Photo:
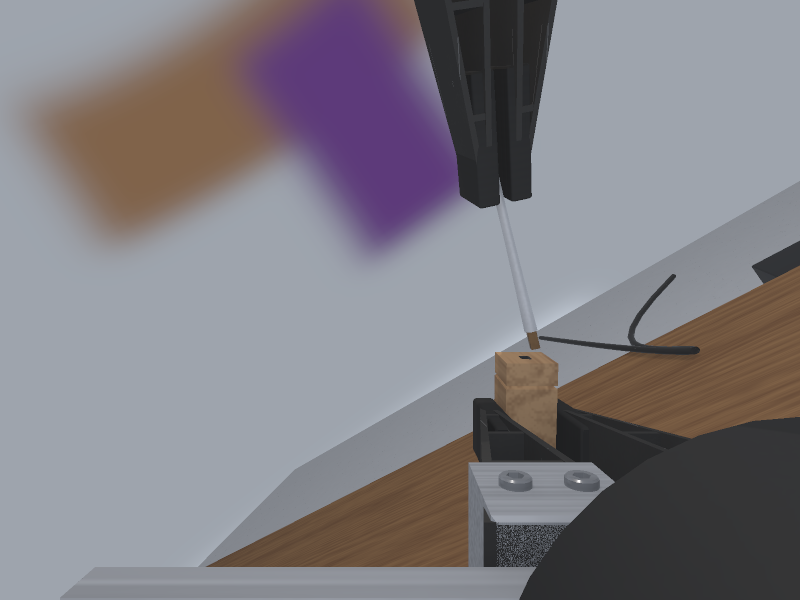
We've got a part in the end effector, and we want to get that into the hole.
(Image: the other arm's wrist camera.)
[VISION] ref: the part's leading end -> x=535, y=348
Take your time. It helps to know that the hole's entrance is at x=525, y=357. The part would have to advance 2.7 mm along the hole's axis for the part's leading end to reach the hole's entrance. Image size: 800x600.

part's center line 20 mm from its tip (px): x=518, y=280
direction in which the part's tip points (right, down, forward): [0.23, 0.97, 0.00]
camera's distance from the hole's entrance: 14.2 cm
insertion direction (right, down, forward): [0.00, 1.00, 0.09]
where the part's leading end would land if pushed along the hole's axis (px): x=534, y=357
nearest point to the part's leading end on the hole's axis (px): x=525, y=348
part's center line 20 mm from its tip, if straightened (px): x=536, y=279

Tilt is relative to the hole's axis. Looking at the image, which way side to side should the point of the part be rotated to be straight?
Left

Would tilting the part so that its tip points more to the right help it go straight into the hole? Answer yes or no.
no

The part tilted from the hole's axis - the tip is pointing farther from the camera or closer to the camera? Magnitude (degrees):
1 deg closer

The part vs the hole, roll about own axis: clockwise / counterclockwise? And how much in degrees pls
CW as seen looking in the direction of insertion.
Hard to tell from this view: somewhere between 18 deg clockwise and 13 deg counterclockwise. A closer look or another angle would help.
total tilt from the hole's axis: 14 deg
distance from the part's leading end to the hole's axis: 3 mm
